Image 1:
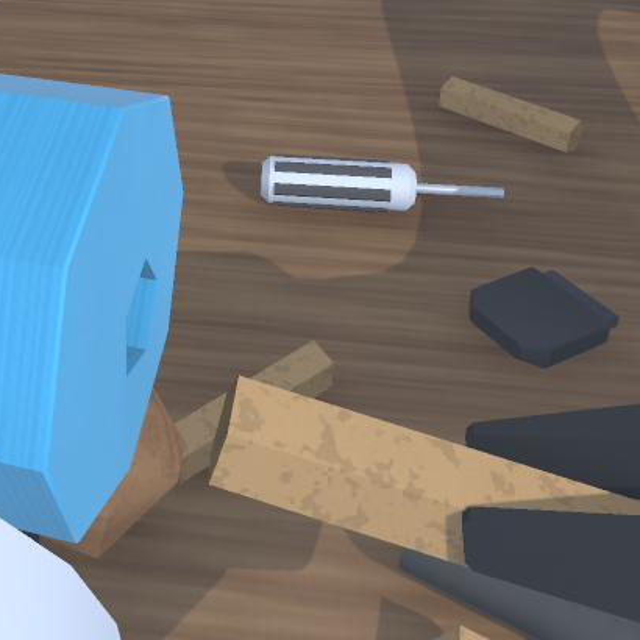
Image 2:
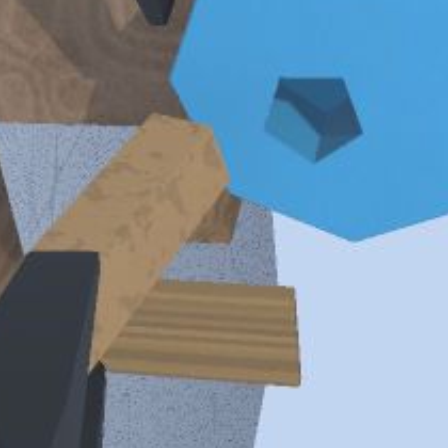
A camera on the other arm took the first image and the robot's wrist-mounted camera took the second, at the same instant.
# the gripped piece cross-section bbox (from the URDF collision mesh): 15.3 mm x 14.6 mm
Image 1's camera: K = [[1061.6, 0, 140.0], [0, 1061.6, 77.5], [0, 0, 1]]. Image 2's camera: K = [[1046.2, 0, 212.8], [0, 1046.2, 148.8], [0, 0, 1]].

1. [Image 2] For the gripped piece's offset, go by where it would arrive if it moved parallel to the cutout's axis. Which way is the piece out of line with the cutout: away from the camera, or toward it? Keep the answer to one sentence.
It is out of line away from the camera.

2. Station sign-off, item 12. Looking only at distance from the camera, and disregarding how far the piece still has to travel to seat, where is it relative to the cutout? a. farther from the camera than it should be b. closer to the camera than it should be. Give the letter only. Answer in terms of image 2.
a

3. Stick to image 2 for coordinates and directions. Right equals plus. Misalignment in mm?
-16.5 mm

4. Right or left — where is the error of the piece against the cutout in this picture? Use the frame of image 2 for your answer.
Left

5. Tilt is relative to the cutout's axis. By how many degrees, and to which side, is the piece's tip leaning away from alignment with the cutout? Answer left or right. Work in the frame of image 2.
11 degrees, right

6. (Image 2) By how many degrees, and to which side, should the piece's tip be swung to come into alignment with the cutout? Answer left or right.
11 degrees, left

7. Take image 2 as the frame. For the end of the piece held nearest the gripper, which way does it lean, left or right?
left

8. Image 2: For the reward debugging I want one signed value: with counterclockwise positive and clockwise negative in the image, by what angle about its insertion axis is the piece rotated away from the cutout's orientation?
-4°

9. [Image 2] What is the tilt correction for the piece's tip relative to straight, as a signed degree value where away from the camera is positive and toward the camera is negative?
+11°

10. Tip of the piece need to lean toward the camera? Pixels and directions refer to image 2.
No

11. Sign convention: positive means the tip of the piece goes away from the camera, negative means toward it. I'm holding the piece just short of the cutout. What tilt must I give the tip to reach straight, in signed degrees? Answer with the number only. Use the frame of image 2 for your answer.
11
